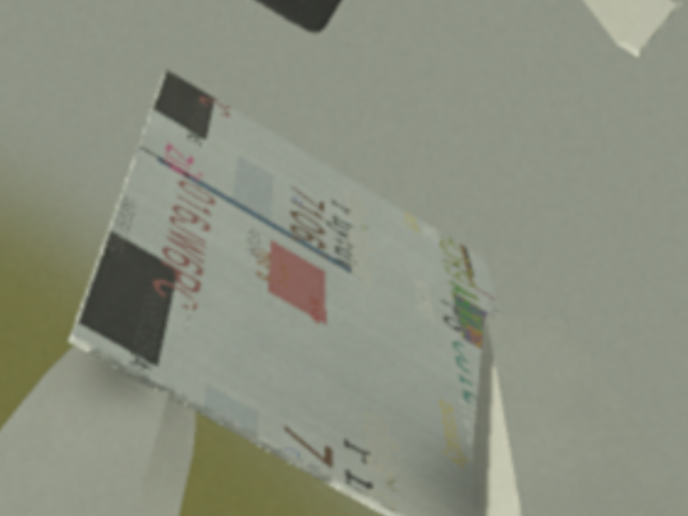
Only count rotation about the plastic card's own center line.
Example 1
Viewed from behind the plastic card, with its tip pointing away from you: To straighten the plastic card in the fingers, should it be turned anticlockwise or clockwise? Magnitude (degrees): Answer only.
30° anticlockwise
